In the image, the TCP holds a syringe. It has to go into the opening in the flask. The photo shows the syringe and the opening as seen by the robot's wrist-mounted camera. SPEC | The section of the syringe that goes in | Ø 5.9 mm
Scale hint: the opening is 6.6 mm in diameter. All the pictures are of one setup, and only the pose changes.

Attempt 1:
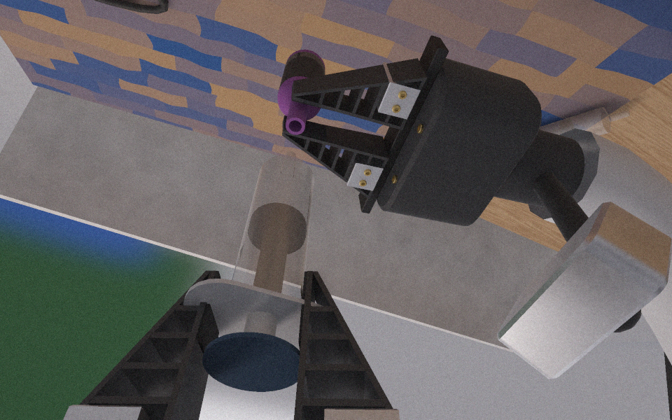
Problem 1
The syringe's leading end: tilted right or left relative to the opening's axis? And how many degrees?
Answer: 0 degrees

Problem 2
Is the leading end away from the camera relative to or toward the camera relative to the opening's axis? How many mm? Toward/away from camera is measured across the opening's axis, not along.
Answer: Toward, 0.1 mm

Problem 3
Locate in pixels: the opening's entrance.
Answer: [295, 126]

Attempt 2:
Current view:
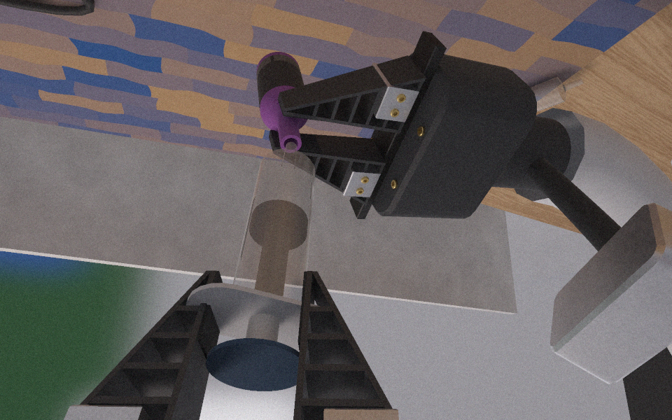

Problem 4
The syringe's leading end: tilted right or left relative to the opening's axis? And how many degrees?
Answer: Right, 11 degrees

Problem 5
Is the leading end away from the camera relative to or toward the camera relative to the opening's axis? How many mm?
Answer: Toward, 1.4 mm

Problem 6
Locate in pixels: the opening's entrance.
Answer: [290, 144]

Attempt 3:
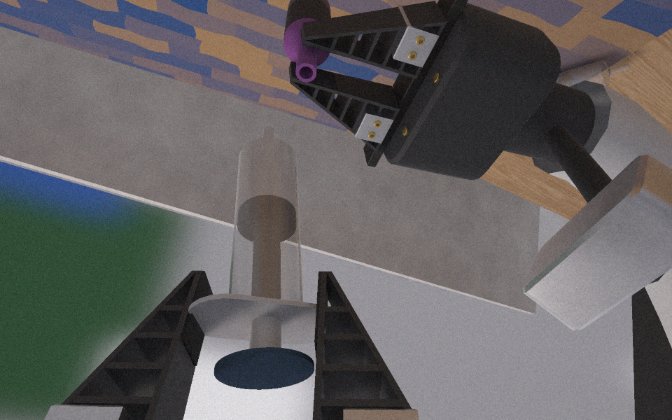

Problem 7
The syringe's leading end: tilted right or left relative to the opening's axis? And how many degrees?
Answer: Left, 4 degrees

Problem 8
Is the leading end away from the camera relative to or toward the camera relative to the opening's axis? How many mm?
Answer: Away, 11.9 mm

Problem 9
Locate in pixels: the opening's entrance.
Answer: [306, 72]

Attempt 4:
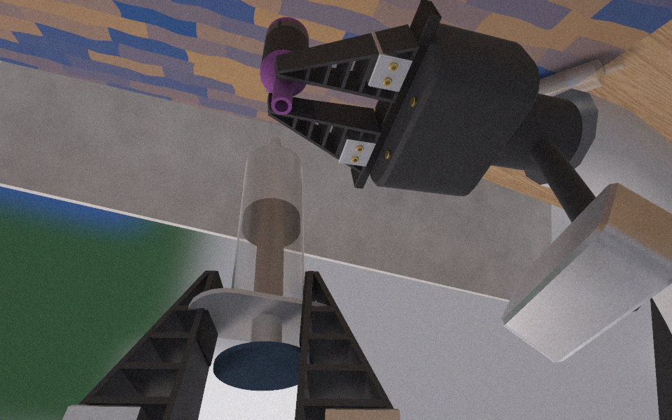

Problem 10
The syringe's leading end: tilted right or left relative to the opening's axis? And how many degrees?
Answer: Left, 2 degrees

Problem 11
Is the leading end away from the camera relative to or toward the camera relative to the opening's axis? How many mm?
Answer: Away, 4.0 mm

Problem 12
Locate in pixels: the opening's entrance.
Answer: [281, 106]

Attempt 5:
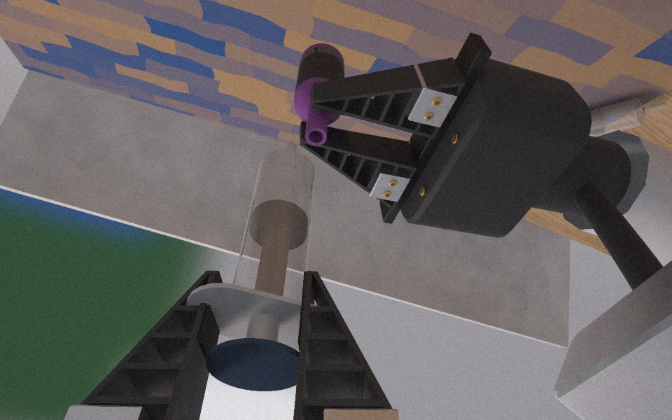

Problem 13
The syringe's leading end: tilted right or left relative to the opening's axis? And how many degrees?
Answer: 0 degrees

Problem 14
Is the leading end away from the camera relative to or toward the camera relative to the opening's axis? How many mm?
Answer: Away, 4.9 mm

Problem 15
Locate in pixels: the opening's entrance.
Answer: [315, 136]

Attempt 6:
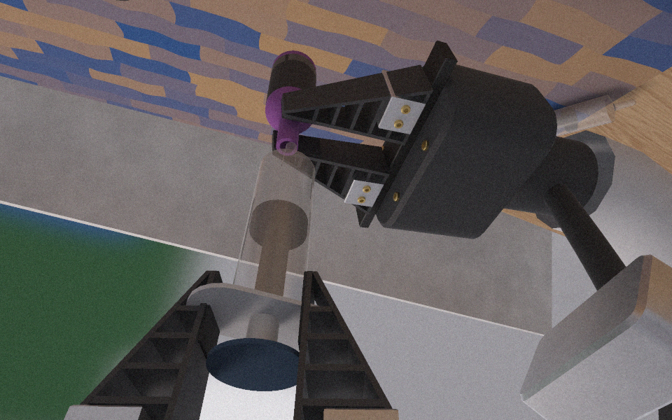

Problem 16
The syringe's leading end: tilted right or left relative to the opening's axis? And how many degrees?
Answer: Right, 2 degrees

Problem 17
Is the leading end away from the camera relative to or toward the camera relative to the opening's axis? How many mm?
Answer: Toward, 0.9 mm

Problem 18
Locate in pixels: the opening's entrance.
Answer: [287, 147]

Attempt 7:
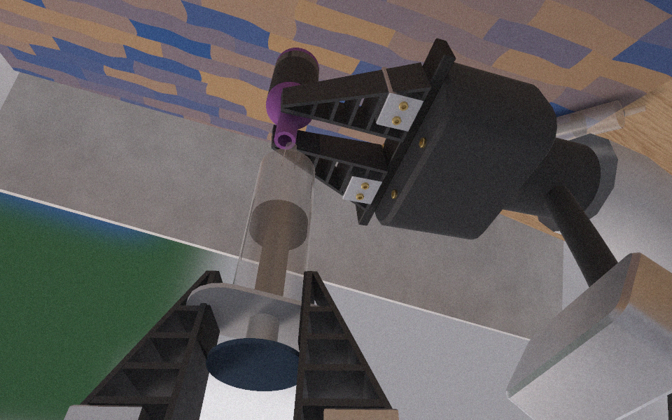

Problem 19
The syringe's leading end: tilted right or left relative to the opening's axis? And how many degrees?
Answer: 0 degrees

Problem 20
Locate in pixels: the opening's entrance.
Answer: [284, 140]

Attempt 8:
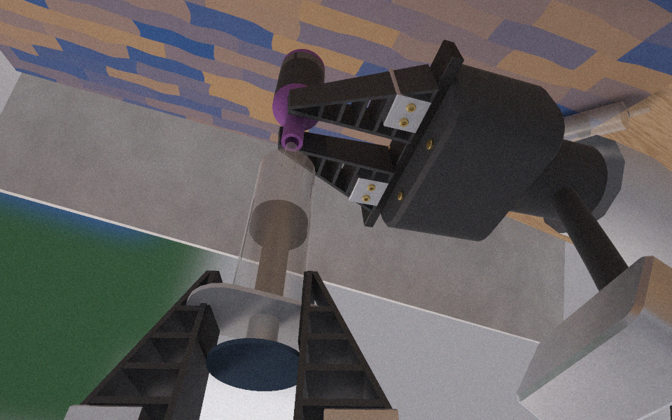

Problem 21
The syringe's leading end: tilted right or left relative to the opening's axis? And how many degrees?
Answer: 0 degrees

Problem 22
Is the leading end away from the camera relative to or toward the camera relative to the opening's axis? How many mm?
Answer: 0.0 mm

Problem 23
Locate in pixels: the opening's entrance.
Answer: [291, 142]
